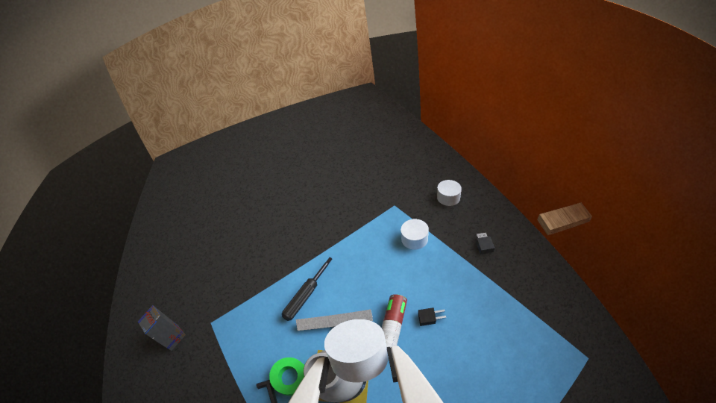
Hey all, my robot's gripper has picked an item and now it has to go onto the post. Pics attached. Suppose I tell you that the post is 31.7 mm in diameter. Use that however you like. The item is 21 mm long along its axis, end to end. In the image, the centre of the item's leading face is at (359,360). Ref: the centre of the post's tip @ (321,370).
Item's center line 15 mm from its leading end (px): (355,345)
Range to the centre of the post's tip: 25.5 cm

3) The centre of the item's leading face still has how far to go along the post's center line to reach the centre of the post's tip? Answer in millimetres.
Can't tell exactly at this size: roughly 32 to 58 mm. A closer look would settle it.
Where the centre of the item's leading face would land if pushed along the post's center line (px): (368,367)

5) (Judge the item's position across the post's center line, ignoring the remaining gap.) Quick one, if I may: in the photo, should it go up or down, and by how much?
Down, 3 mm

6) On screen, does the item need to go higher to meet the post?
No

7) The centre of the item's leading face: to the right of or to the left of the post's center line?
Right

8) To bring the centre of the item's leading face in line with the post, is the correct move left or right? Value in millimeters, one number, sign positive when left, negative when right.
+39

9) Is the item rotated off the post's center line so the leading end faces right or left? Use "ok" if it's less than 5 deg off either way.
ok

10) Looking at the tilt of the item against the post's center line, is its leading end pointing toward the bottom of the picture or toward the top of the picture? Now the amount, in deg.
32 deg down

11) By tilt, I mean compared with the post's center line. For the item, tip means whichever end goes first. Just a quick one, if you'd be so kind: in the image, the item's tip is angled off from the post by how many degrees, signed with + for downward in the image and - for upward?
+32°
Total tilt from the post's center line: 32 deg
